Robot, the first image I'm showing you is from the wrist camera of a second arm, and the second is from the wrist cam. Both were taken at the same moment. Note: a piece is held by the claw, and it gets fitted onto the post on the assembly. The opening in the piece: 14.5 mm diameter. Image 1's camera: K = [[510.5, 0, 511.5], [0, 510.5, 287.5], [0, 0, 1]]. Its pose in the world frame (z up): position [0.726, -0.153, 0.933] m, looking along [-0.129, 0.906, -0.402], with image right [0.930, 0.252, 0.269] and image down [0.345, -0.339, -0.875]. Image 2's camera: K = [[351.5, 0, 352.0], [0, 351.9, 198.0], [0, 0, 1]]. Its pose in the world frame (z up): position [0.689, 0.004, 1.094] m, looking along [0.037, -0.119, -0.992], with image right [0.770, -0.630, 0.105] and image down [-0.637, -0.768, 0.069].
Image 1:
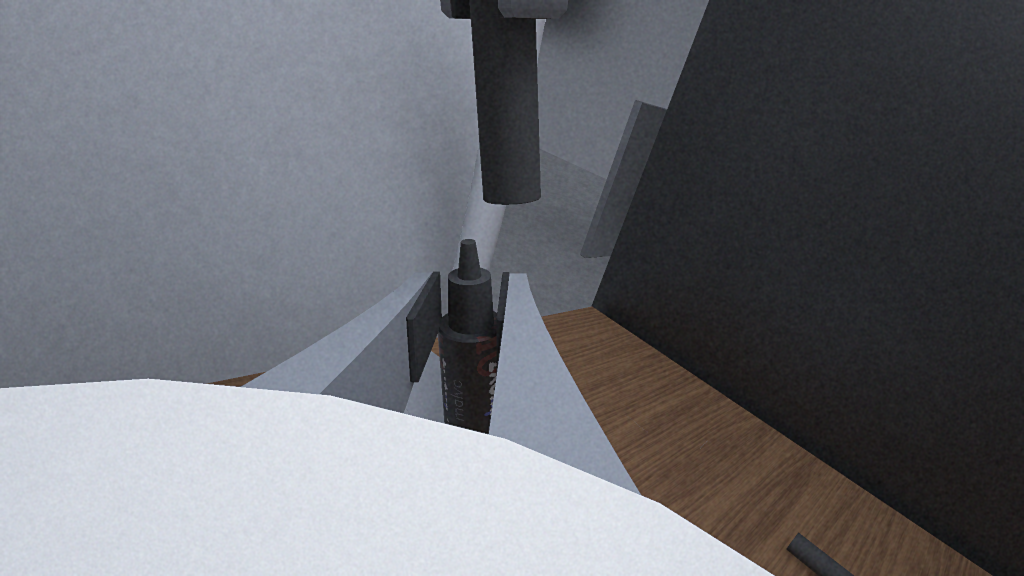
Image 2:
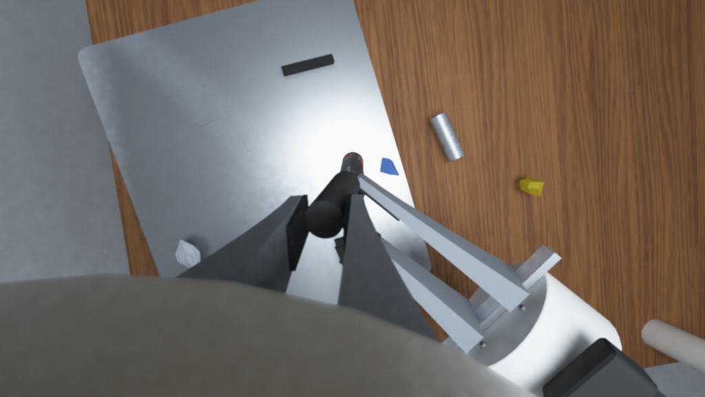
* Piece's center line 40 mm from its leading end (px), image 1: (504, 45)
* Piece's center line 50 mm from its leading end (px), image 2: (327, 214)
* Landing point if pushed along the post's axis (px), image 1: (511, 228)
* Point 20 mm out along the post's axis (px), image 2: (347, 218)
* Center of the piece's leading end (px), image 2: (345, 185)
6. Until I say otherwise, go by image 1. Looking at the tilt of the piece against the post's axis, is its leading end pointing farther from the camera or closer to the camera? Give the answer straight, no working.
Closer
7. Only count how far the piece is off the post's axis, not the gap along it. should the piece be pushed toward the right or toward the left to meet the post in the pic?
toward the left
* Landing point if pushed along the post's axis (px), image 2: (346, 180)
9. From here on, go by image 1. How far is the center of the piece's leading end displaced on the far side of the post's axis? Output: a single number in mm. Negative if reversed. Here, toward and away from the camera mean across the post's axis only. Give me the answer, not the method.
10.0
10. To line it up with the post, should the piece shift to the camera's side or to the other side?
the camera's side
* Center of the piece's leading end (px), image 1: (512, 198)
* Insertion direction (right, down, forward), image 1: [0.00, 0.89, 0.45]
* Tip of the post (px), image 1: (468, 241)
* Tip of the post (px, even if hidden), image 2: (348, 206)
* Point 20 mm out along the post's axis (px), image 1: (465, 169)
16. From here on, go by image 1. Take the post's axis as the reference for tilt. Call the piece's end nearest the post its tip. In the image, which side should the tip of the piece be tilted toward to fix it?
Left
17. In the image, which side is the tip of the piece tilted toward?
Right
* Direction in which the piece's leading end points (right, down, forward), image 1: [0.05, 0.93, 0.36]
